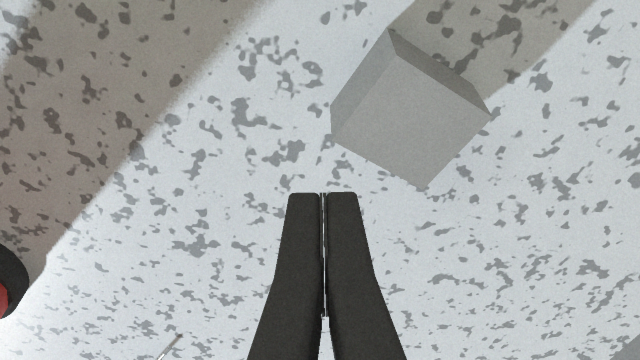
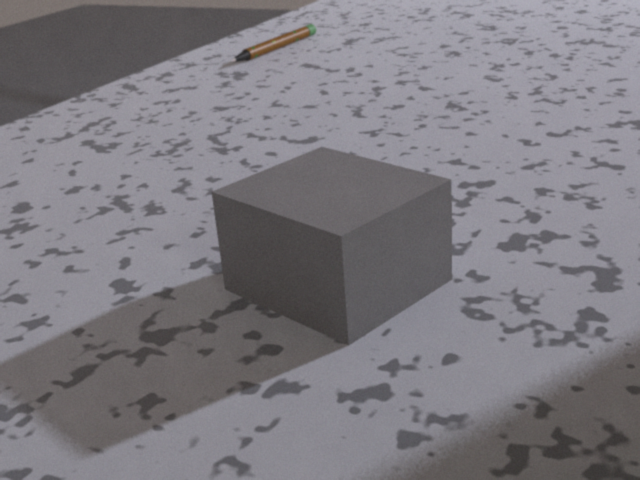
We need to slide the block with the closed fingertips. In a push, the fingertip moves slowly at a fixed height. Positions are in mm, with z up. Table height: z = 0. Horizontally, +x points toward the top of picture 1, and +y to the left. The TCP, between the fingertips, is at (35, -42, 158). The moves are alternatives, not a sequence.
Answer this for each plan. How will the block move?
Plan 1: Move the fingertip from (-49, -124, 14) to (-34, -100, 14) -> It slides, and turns clockwise by about 15° (seen from above).
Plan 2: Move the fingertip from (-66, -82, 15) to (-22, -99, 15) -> It slides, and turns counterclockwise by about 30° (seen from above).
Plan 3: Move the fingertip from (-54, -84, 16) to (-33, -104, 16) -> It slides, and turns counterclockwise by about 30° (seen from above).
